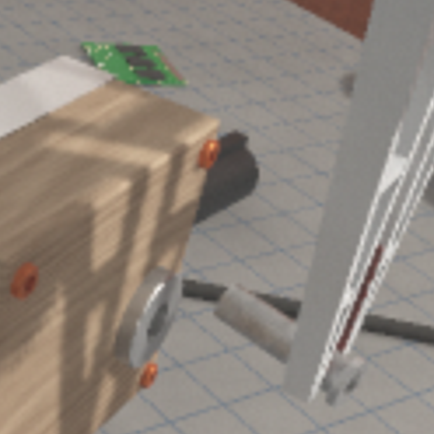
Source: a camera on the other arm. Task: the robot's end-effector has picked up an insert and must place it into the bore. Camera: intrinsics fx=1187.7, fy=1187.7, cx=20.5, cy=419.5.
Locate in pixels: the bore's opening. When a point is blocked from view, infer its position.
[157, 321]

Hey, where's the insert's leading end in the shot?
[227, 300]

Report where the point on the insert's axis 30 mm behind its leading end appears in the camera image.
[338, 376]

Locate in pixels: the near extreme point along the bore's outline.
[151, 319]

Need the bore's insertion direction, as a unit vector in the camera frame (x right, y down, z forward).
[-0.83, -0.44, 0.35]

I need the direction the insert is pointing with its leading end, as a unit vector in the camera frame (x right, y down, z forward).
[-0.71, -0.57, 0.41]

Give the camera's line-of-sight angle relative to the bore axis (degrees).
73°

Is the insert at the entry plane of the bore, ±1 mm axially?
No

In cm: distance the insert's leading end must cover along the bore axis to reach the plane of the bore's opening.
0.93 cm

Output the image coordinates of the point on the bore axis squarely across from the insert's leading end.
[195, 339]

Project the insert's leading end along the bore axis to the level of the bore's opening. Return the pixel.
[190, 284]

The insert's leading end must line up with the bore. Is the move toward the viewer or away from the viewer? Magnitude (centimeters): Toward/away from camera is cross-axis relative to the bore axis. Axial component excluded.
Hard to tell from this view: probably between 1.70 cm toward and 0.60 cm toward. A closer look or another angle would help.

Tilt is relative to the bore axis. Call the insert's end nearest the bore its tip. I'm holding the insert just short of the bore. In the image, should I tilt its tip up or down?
Down

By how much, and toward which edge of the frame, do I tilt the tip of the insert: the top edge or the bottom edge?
9° toward the bottom edge

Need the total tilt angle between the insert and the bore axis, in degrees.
11°
